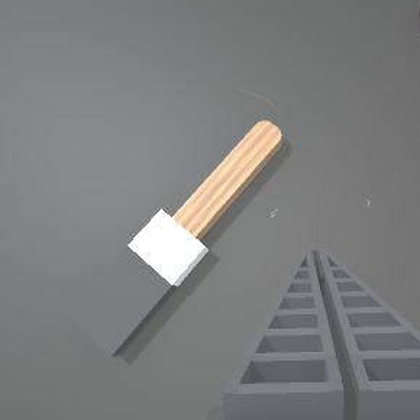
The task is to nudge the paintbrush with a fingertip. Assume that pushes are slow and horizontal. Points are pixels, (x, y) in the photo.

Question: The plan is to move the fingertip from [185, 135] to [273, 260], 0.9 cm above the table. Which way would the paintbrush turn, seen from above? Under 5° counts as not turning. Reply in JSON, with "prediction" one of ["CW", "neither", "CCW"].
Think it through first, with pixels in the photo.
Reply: In the photo, it goes mostly down.
The center of mass is at [181, 234].
The push's line passes right of the center of mass.
Pushing down, right of the center of mass, turns it clockwise.
Answer: {"prediction": "CW"}
